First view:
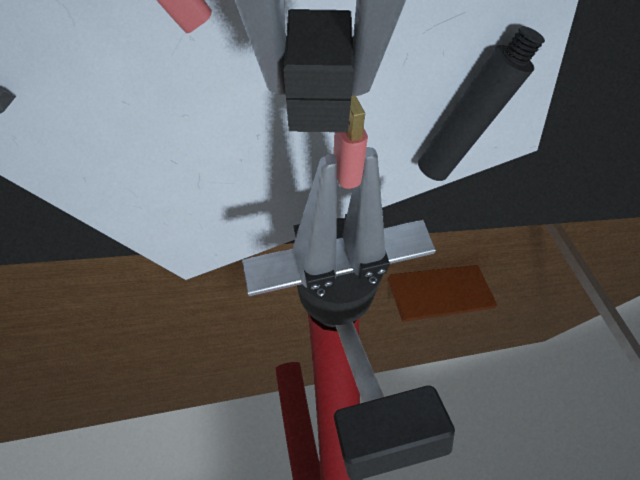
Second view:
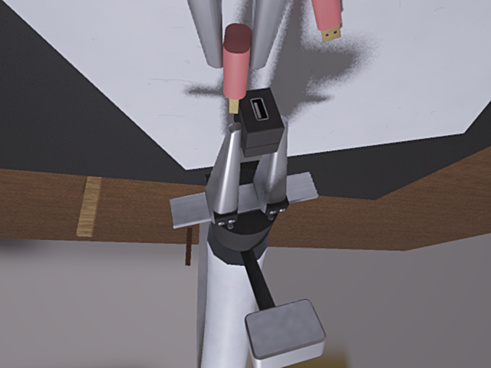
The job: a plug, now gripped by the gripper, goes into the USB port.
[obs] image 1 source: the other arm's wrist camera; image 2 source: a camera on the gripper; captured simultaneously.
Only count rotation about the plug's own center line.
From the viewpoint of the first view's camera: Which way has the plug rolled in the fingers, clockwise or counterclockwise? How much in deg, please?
3.4 degrees counterclockwise
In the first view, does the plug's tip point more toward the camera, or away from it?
Toward
